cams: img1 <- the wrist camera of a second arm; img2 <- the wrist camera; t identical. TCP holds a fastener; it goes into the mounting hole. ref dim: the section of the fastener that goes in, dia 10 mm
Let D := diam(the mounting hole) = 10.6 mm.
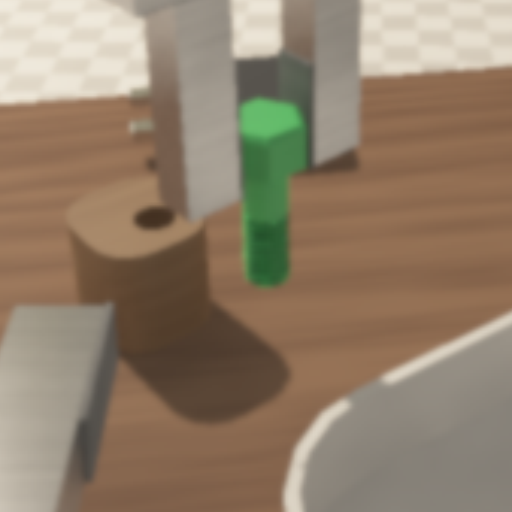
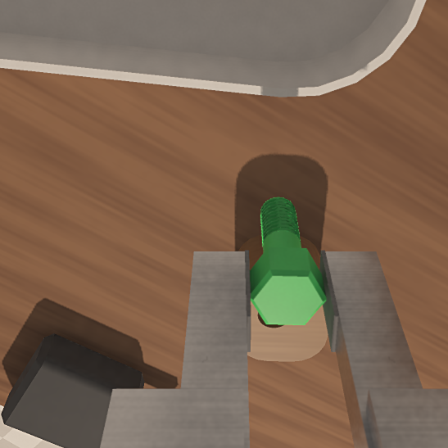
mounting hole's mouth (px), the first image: (154, 218)
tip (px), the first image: (267, 274)
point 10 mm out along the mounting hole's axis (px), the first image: (151, 183)
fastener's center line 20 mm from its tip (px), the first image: (265, 197)
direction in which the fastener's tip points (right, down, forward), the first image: [0.01, 0.85, 0.52]
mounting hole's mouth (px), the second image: (274, 315)
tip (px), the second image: (277, 211)
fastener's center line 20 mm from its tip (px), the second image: (282, 252)
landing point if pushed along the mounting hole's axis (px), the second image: (276, 198)
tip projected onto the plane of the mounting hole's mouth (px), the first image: (268, 302)
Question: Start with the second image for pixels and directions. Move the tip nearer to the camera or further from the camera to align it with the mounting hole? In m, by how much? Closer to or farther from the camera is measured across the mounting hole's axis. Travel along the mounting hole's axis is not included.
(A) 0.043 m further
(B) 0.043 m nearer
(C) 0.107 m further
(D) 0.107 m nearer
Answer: A
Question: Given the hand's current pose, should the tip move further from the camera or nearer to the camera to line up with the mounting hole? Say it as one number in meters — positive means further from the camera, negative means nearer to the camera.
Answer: +0.043
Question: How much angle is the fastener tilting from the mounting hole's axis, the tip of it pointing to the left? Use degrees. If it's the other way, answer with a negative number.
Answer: 0
